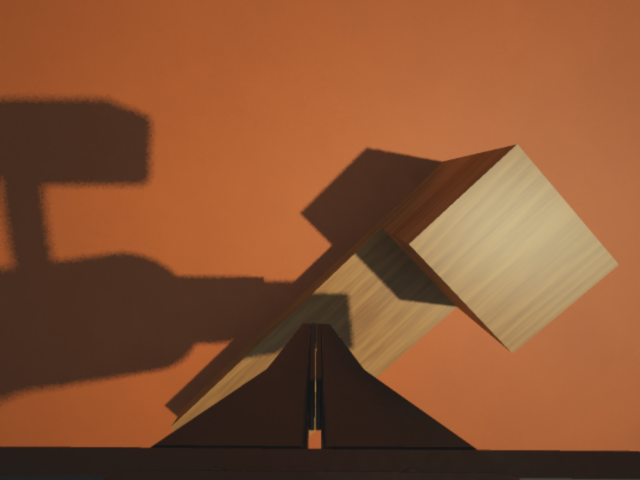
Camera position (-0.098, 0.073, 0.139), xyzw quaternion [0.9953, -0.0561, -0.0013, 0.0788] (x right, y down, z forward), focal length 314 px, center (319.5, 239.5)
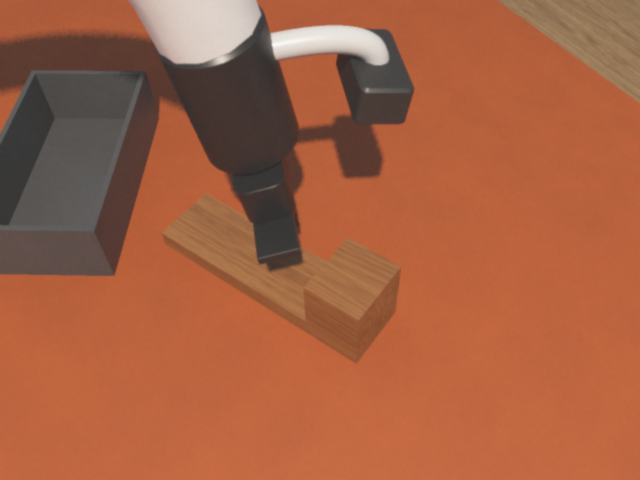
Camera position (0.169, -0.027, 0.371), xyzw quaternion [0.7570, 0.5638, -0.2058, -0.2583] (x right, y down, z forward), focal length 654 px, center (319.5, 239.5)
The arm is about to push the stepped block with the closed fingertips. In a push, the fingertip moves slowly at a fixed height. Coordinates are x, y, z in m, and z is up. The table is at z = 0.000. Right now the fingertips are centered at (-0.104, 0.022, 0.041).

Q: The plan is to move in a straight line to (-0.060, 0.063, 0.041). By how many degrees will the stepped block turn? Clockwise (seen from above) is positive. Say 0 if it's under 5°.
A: 10

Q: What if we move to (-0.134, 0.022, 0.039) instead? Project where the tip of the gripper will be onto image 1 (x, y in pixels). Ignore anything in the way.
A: (229, 352)

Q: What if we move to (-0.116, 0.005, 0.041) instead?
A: (288, 394)

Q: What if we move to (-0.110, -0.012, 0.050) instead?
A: (309, 458)

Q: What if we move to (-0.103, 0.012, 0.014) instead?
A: (321, 336)
